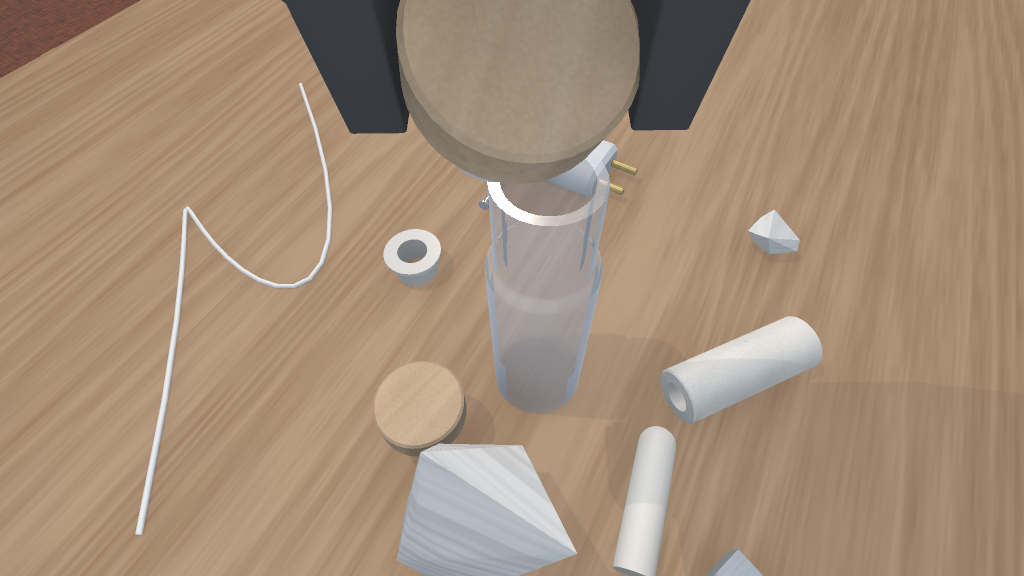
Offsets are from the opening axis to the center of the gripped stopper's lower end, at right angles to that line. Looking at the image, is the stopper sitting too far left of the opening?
Yes
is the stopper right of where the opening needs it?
no
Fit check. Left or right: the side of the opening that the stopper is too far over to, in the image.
Left
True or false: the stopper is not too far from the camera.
True
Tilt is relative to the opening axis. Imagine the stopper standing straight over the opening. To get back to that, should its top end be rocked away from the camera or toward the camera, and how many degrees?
Away from the camera, 29 degrees.
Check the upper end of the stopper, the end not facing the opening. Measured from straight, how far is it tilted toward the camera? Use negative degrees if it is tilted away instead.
29°
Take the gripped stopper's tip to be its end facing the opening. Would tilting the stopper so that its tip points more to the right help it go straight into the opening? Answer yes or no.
yes
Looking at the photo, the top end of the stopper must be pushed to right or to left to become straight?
left
